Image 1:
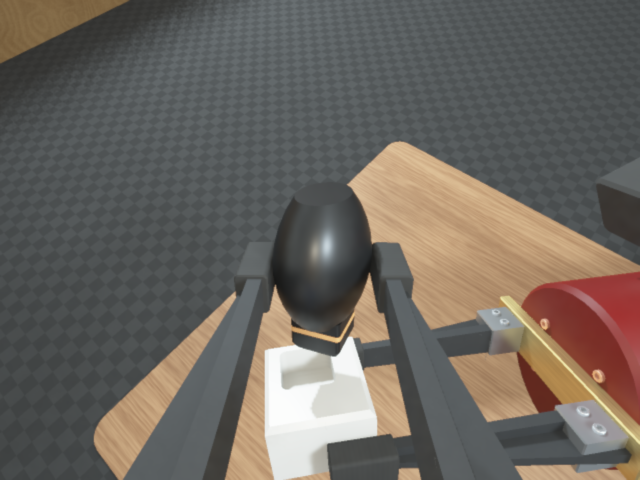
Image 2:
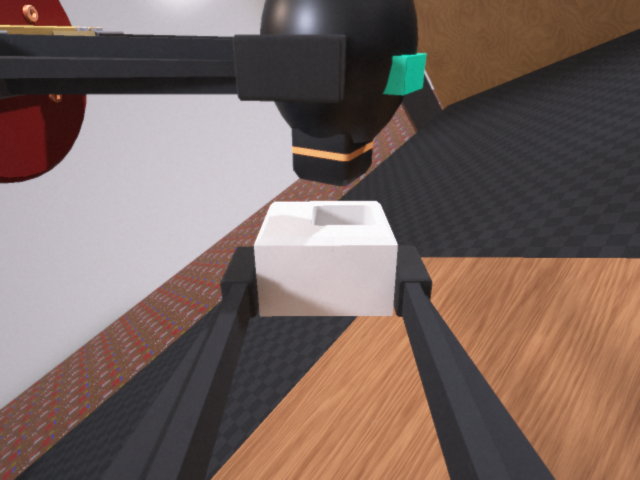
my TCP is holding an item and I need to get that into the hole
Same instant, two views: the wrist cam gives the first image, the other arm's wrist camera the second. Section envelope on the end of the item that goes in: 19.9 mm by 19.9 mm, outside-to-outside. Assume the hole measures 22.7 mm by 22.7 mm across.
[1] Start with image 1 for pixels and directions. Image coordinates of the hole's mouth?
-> (306, 366)
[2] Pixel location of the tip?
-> (323, 338)
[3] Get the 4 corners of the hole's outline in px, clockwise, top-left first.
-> (279, 352), (328, 344), (336, 382), (281, 391)
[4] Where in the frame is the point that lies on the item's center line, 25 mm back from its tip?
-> (323, 285)
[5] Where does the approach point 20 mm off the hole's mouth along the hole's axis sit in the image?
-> (301, 329)
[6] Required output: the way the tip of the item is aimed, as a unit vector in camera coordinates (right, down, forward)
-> [0.00, 0.91, 0.42]
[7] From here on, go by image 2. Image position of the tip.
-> (332, 174)
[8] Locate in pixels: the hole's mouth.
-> (342, 214)
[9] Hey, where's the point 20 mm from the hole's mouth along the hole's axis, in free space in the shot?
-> (343, 160)
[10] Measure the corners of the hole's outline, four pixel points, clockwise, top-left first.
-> (312, 205), (370, 204), (377, 225), (310, 225)
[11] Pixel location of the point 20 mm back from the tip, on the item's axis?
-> (333, 112)
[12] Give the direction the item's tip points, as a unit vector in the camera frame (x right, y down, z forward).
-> [0.00, 0.88, 0.47]
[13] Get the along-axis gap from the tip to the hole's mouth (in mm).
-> 16.8
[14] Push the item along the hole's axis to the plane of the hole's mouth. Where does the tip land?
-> (332, 222)
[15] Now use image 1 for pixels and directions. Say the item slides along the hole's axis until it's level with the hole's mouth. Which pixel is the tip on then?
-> (326, 369)
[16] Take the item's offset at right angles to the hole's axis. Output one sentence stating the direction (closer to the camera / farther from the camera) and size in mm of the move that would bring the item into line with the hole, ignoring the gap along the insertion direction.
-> Move it 3.5 mm farther from the camera.
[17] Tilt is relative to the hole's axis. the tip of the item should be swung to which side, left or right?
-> right
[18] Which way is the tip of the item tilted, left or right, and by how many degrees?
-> Left, 5.0 degrees
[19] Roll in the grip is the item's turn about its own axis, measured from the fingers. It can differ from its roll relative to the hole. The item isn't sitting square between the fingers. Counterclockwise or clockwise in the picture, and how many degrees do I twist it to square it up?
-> Counterclockwise, 21.4°
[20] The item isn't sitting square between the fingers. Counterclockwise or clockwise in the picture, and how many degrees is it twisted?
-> Clockwise, 21.4°
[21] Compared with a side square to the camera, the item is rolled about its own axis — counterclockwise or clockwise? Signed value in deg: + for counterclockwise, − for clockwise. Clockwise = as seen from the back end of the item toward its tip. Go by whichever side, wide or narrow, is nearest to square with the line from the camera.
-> -21.4
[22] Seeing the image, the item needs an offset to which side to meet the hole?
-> The left
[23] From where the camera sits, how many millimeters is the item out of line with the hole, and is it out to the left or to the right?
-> 8.5 mm, to the right
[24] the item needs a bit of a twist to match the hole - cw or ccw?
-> ccw
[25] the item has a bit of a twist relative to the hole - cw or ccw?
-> cw
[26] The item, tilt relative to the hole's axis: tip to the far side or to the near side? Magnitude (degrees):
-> 0.9° to the near side
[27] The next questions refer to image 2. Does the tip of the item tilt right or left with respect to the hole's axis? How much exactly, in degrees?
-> 0.9° left
